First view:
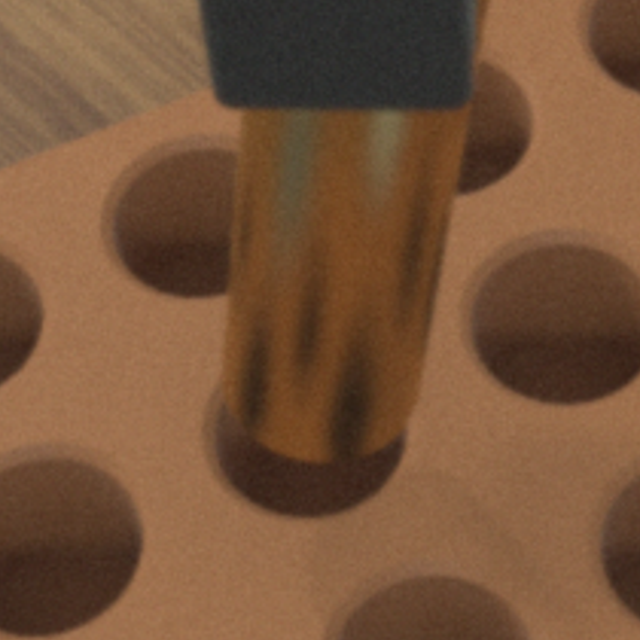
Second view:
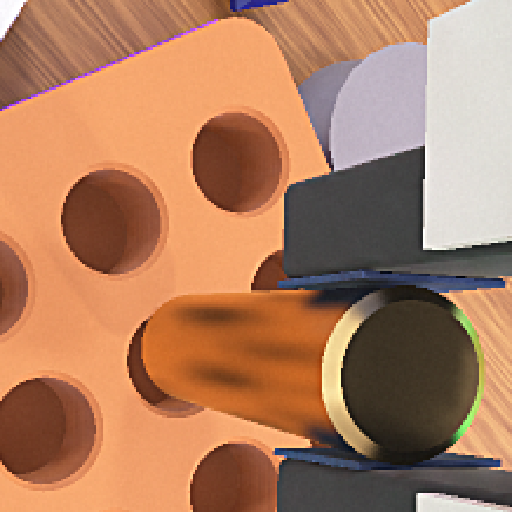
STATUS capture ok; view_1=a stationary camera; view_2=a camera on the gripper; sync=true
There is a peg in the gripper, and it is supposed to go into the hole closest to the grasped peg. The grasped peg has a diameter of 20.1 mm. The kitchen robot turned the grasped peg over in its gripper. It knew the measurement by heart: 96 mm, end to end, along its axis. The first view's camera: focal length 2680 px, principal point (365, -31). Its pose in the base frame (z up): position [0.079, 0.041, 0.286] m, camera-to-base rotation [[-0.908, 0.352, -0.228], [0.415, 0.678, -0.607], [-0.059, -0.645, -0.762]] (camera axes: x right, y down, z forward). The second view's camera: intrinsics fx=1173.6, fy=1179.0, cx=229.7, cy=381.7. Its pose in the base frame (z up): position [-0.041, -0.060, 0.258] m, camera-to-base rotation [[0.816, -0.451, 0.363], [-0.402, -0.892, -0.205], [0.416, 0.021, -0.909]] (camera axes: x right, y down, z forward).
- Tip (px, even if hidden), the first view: (320, 385)
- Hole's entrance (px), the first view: (310, 425)
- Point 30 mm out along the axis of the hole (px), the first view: (286, 264)
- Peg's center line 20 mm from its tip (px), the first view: (334, 268)
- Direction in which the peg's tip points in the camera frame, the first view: [-0.08, 0.67, 0.74]
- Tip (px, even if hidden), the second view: (191, 347)
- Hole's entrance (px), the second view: (177, 360)
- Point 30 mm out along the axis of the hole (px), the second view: (241, 361)
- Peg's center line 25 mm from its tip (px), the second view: (229, 352)
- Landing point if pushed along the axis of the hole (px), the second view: (168, 347)
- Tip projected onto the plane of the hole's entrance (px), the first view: (328, 446)
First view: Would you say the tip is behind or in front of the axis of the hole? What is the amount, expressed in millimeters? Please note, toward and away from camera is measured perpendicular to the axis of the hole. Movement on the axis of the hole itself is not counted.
In front, 2.8 mm
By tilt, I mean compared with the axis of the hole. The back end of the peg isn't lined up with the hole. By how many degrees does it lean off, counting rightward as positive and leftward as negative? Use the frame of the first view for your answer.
+8.4°
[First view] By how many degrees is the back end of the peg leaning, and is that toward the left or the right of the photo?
8.4°, toward the right.
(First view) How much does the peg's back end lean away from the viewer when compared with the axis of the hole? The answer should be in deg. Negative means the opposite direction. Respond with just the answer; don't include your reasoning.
0.9
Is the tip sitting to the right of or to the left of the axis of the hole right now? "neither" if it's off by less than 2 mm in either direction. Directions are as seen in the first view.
neither
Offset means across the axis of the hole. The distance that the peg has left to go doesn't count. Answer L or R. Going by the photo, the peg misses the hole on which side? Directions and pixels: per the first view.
R
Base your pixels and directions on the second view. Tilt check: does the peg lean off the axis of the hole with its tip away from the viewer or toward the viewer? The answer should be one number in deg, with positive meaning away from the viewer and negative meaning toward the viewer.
8.1
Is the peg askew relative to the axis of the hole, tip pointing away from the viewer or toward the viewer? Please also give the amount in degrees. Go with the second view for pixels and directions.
Away, 8.1°
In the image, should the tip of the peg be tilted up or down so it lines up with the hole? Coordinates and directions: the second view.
down
